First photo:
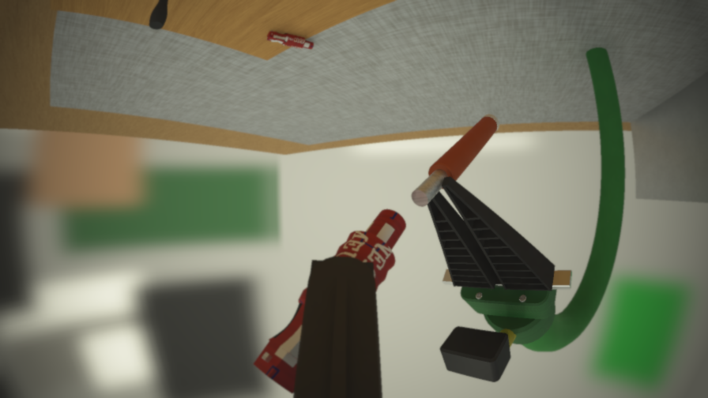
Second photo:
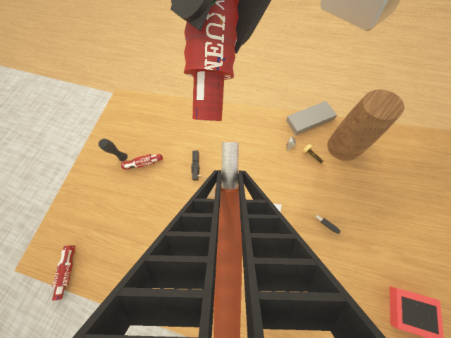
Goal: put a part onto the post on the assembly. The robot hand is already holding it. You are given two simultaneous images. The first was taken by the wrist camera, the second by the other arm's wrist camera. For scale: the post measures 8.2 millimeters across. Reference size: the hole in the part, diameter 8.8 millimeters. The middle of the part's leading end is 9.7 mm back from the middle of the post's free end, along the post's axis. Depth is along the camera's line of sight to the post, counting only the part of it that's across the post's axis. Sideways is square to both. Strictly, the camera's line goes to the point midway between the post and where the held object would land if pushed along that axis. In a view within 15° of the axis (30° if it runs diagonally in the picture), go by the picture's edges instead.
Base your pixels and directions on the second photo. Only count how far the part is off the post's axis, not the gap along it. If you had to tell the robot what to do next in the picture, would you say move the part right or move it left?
I'd say move it right.
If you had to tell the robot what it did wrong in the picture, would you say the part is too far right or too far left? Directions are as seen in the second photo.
I'd say it's too far left.
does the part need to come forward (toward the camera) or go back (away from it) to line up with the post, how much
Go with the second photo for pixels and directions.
back, 3.7 mm
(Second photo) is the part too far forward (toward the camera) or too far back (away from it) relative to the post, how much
too far forward, 3.7 mm
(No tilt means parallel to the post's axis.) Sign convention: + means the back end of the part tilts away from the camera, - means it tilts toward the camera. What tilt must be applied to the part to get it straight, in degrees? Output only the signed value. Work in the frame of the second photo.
+8
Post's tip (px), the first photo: (419, 198)
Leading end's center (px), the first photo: (392, 220)
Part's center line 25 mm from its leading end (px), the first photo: (362, 262)
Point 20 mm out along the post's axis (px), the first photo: (394, 224)
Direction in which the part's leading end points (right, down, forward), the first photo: [0.53, -0.59, 0.61]
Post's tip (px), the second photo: (230, 142)
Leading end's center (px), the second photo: (207, 120)
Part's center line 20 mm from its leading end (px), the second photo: (209, 72)
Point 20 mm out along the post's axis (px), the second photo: (231, 98)
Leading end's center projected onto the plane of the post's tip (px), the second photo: (207, 141)
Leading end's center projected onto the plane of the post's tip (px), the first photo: (404, 209)
